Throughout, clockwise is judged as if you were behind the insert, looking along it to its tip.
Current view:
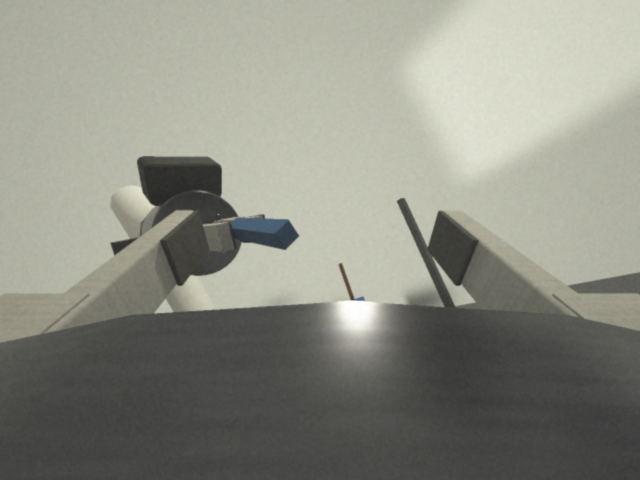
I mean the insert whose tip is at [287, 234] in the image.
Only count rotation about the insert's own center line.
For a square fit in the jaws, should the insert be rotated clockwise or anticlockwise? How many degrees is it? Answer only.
Anticlockwise, 28°
